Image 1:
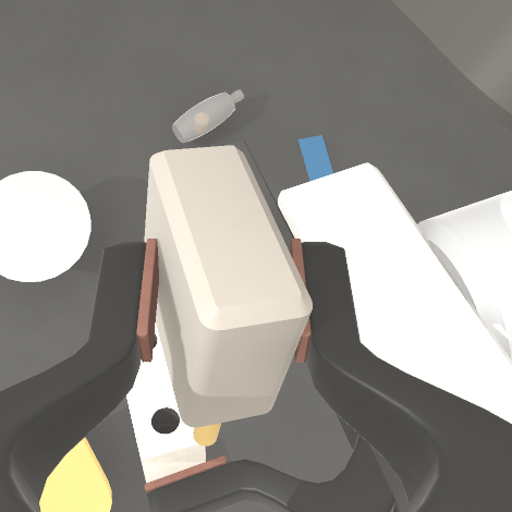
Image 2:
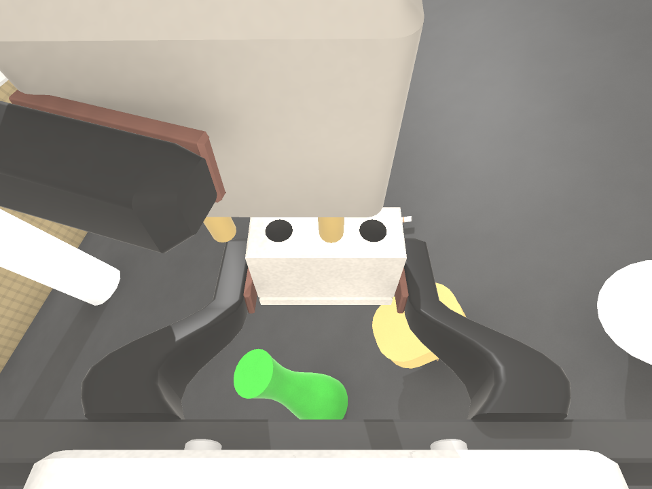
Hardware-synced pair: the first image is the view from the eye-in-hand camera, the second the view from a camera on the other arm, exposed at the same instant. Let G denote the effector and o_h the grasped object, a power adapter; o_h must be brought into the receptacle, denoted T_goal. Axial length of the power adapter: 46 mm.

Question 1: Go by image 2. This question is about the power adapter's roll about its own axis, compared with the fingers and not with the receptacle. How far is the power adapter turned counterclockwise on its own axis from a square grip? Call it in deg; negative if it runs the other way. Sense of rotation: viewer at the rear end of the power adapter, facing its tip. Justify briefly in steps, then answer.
Across its tip, its midline runs from (213,232) to (343,233)
Square in the fingers, that would run from (218,216) to (340,249)
So it's rolled about 16° counterclockwise
Answer: 16
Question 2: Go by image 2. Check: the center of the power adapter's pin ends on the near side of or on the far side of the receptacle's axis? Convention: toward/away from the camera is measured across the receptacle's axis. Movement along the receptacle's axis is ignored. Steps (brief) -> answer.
Image 2: tip at (277,232), receptacle at (326,230)
Image 1: tip at (191,389), receptacle at (154,378)
Let g be the gap along the axis, d the offset away from image 2's camera, and s the offset to the right in image 2
s ≈ -9.1 mm
In image 2 it looks -0.4 mm out along the axis: 0.57 g + 0.82 d + 0.08 s = -0.4
In image 1 it looks 6.5 mm across the axis (right is positive): -0.98 d - 0.19 s = 6.5
Solving: g = 7.6 mm, d = -4.9 mm
Answer: Near side
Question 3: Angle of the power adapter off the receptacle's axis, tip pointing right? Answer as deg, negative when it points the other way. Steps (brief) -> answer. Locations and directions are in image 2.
Tip at (277,232)
30 mm back along its center line: (241,108)
If it were straight, that would be at (250,83)
The difference has a component of 8.9 px left
At about 9.08 px/mm, that's 8.9 / 9.08 = 1.0 mm
Its rear end leans asin(1.0 / 30) = 2° that way, so its tip points right
Answer: 2
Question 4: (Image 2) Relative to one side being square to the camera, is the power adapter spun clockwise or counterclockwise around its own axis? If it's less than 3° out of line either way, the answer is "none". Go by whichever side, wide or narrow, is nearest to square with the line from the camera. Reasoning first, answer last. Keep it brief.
Across its tip, its midline runs from (213,232) to (343,233)
Square to the camera, that would run from (213,251) to (339,215)
So it's rolled about 18° clockwise
Answer: Clockwise
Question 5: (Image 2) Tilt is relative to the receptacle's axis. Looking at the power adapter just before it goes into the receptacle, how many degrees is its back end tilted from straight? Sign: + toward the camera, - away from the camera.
+8°
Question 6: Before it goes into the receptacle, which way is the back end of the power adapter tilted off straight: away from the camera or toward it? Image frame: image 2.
The back end is tilted 8° toward the camera.
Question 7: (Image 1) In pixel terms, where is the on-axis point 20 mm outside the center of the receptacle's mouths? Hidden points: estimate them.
(145,323)
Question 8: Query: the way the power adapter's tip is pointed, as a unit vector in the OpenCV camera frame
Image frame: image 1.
[-0.13, 0.66, 0.74]
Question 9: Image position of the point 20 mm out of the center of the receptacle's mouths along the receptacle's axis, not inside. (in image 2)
(326,159)
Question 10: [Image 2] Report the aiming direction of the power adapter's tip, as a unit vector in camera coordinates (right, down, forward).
[0.02, 0.42, 0.91]
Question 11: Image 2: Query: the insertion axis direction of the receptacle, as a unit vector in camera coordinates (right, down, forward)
[0.00, 0.54, 0.84]
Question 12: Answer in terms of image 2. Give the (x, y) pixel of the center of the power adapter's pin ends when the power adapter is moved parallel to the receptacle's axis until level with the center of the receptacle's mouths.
(281,255)
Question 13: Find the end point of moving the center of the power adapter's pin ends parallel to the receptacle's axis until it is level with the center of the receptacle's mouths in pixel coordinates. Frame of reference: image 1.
(193,408)
